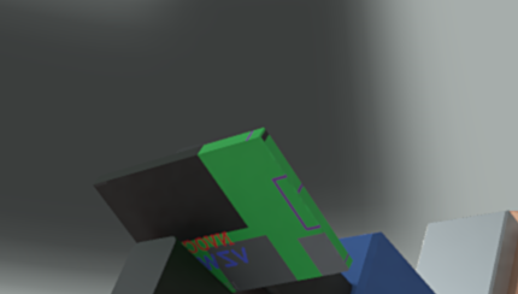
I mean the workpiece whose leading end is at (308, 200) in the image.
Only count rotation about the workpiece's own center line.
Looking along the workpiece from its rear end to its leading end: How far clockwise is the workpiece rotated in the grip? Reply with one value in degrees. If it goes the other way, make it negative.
-11

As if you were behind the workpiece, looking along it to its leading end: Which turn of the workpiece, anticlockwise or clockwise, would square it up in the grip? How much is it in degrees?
clockwise, 11°

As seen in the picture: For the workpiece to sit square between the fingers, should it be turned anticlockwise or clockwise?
anticlockwise

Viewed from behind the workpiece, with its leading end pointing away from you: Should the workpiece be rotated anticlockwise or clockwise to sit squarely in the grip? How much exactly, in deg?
clockwise, 11°
